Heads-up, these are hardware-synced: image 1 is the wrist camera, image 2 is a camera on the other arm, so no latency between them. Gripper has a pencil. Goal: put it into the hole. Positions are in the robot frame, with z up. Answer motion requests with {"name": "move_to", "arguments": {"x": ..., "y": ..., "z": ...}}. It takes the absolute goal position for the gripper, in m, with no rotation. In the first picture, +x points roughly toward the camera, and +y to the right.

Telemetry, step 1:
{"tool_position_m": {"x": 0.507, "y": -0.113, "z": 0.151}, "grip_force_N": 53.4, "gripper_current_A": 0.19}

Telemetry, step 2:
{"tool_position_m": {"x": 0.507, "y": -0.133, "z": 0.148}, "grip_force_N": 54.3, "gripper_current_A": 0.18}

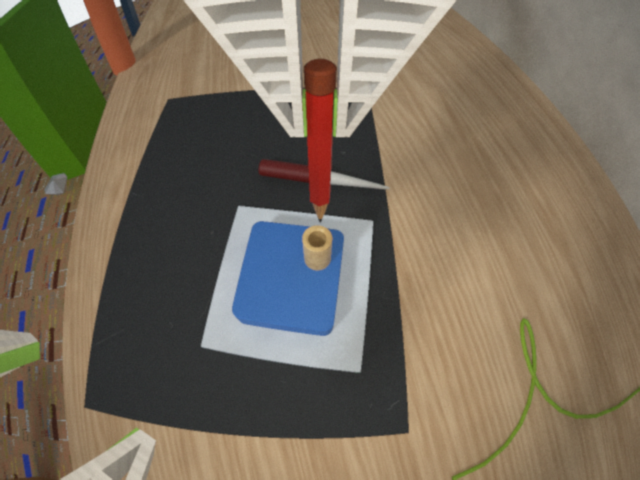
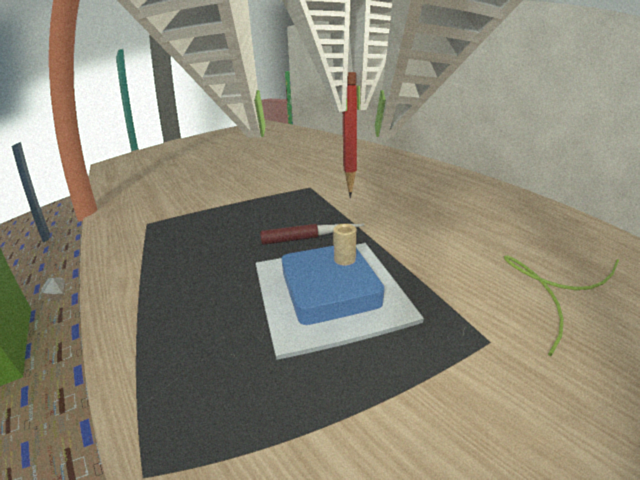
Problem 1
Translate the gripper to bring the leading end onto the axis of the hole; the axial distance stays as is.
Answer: {"name": "move_to", "arguments": {"x": 0.501, "y": -0.134, "z": 0.148}}

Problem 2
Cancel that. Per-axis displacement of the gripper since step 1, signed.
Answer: {"x": 0.000, "y": -0.020, "z": -0.003}
